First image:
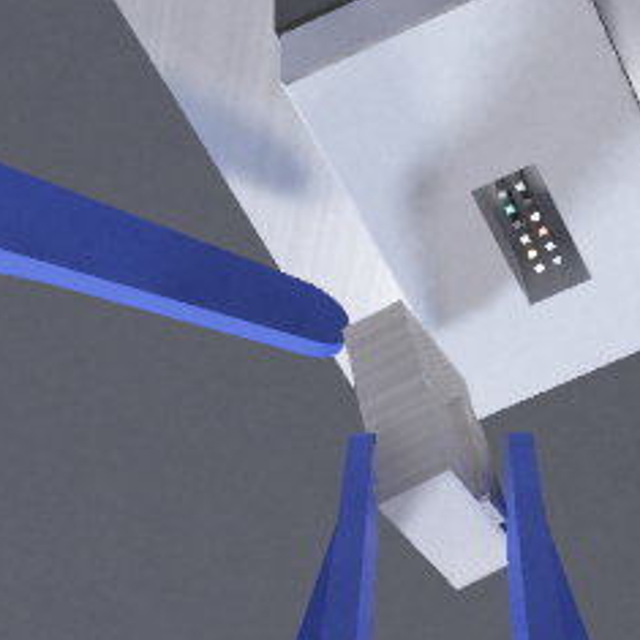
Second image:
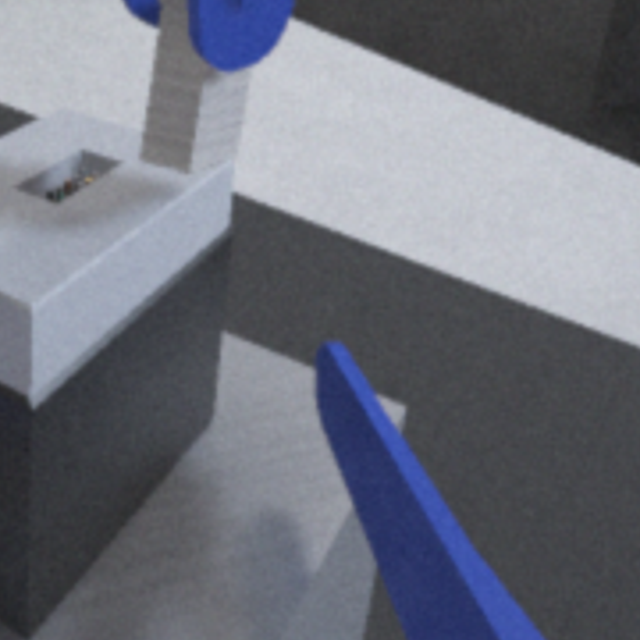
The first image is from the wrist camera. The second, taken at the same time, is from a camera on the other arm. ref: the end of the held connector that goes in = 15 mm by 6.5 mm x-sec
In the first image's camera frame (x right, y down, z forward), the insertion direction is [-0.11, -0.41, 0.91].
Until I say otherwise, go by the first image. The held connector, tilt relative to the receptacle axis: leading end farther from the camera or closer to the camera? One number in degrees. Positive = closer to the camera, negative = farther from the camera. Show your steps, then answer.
Leading end at [404, 353]
20 mm back along its center line: [451, 525]
If it were straight, that would be at [423, 497]
The difference has a component of 37.7 px farther from the camera
At about 8.73 px/mm, that's 37.7 / 8.73 = 4.3 mm
Its tail end leans asin(4.3 / 20) = 12° that way, so its leading end points closer to the camera
Answer: 12

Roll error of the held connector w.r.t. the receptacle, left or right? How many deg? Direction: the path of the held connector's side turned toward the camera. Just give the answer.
3° left

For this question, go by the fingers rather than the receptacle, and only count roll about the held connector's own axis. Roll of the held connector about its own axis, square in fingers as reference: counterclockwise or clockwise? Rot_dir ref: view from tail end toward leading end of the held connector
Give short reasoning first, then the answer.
Across its leading end, its midline runs from [376, 367] to [433, 338]
Square in the fingers, that would run from [372, 359] to [436, 347]
So it's rolled about 25° counterclockwise
Answer: counterclockwise

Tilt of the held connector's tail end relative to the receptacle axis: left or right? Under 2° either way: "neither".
right

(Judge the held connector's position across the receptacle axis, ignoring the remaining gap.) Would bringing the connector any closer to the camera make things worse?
No
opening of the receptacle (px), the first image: [532, 236]
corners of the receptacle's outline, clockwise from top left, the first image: [470, 191], [535, 162], [592, 278], [530, 305]
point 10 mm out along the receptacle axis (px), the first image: [549, 294]
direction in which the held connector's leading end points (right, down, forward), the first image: [-0.23, -0.57, 0.79]
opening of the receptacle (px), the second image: [69, 174]
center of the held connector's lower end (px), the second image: [189, 160]
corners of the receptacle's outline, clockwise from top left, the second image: [11, 188], [81, 148], [124, 162], [56, 204]
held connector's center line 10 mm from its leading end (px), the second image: [202, 79]
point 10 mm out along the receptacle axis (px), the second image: [72, 104]
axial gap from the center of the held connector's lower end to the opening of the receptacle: 5.9 mm
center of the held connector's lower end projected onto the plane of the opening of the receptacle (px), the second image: [186, 203]
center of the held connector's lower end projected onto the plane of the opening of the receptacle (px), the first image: [400, 317]

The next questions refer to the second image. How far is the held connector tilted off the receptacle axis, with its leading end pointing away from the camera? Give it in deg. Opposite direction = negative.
-13

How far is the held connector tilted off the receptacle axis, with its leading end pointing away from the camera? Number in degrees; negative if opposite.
-13
